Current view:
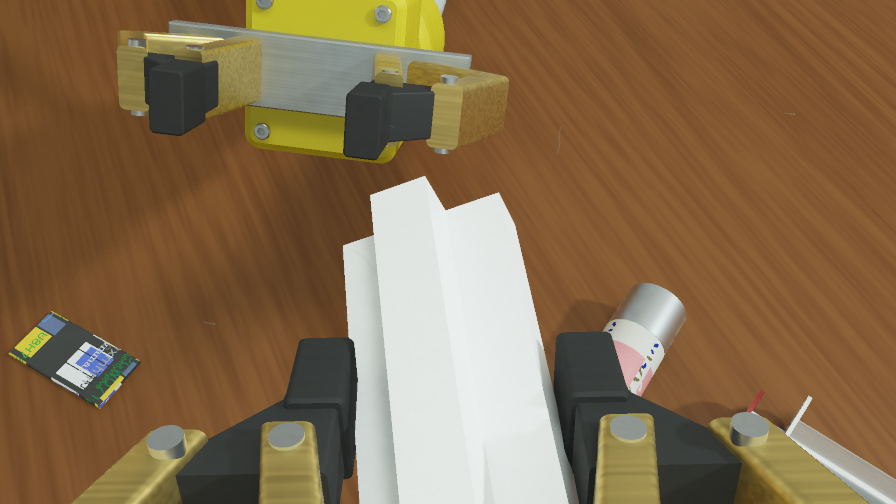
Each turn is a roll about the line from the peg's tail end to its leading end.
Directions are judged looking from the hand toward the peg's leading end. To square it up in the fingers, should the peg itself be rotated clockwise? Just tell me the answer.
yes

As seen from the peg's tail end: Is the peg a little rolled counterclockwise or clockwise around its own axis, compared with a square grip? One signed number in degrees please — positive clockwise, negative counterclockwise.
-19

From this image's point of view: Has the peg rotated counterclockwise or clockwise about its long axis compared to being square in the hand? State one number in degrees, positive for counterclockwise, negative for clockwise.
19

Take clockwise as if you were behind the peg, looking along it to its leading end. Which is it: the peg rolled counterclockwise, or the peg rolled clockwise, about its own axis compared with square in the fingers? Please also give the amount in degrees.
19° counterclockwise
